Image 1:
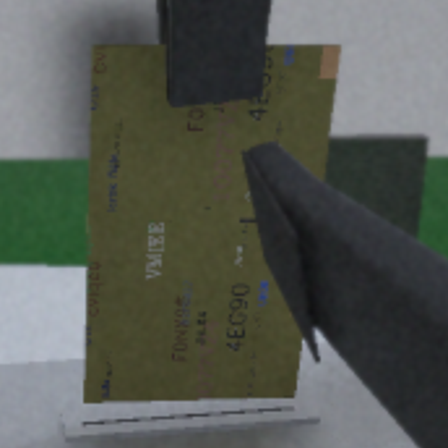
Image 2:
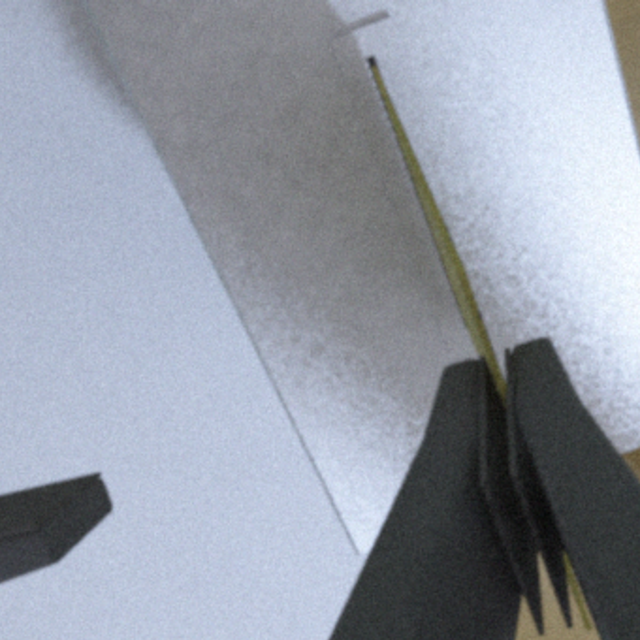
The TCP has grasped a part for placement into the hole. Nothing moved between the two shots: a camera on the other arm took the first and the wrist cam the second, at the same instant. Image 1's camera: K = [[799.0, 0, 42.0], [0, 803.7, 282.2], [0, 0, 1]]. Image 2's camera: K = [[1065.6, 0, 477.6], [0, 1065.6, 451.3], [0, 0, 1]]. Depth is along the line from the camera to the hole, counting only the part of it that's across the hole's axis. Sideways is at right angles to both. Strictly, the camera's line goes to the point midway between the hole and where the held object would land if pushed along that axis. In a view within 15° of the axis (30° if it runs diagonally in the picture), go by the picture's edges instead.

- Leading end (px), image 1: (189, 399)
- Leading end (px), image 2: (426, 210)
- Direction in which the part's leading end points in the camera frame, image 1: [0.00, 0.93, 0.36]

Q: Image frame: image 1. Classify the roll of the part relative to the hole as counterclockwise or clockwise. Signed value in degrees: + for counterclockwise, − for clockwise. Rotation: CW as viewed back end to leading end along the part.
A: 0

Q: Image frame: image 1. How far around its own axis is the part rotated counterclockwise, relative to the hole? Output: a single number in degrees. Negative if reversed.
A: 0
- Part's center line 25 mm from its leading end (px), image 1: (197, 308)
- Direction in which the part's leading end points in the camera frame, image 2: [-0.18, -0.54, 0.82]
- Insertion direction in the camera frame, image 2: [-0.19, -0.49, 0.85]
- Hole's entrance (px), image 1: (188, 415)
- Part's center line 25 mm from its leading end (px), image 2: (448, 265)
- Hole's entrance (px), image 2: (423, 202)
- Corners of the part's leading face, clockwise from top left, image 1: (88, 401), (288, 396), (289, 398), (89, 403)

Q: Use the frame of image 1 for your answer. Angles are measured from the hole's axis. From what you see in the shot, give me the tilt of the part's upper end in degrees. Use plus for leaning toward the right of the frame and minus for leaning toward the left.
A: 3°

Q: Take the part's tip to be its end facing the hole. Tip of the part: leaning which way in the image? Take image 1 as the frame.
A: Left
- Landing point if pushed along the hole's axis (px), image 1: (189, 416)
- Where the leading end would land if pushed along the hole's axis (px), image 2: (423, 203)
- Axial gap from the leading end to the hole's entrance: 5 mm
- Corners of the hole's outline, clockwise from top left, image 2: (367, 62), (375, 59), (472, 323), (464, 326)
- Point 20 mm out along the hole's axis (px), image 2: (440, 236)

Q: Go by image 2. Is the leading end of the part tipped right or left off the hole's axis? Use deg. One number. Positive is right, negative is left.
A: 2
